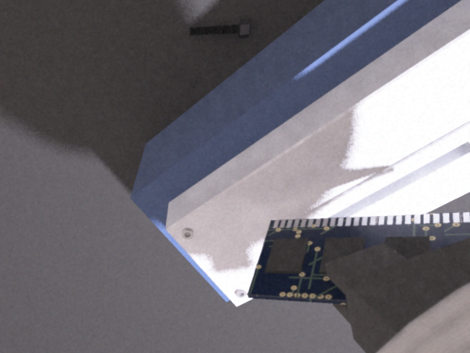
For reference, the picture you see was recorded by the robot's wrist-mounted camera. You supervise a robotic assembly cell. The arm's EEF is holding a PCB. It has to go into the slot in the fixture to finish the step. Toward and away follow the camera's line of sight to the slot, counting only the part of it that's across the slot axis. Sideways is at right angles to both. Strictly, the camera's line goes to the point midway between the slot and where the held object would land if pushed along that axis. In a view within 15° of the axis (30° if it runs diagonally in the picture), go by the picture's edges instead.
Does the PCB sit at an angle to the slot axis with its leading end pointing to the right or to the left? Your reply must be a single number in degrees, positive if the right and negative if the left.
21.6
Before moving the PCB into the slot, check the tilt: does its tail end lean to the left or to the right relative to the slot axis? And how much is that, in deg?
Left, 21.6°
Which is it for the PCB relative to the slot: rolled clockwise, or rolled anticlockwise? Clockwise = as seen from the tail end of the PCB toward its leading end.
Clockwise
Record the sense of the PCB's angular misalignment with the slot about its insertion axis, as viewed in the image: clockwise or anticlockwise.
clockwise
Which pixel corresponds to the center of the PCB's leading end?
x=360, y=218
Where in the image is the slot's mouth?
x=375, y=197
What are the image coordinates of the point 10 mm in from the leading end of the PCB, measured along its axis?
x=357, y=242
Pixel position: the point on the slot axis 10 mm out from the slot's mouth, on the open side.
x=386, y=214
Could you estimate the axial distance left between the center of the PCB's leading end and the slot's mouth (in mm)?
12.2 mm
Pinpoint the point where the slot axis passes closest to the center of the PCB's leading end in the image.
x=389, y=217
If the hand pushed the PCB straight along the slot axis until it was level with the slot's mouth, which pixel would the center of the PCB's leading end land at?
x=348, y=198
